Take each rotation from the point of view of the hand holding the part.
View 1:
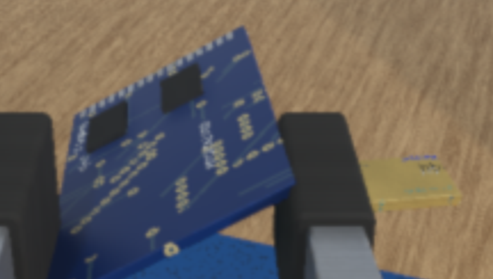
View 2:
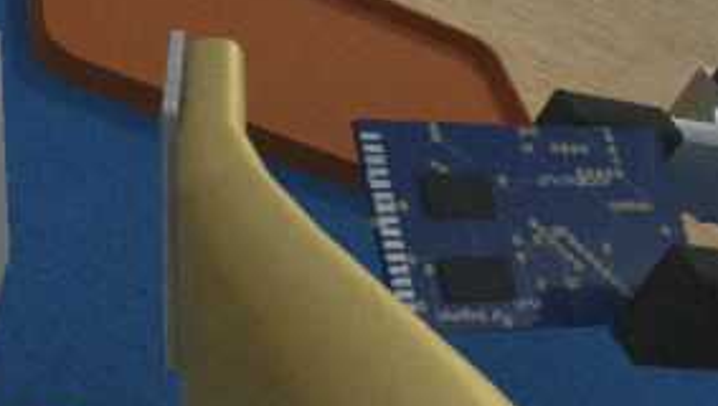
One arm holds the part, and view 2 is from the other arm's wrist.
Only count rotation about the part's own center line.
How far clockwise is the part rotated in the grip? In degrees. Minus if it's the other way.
-28
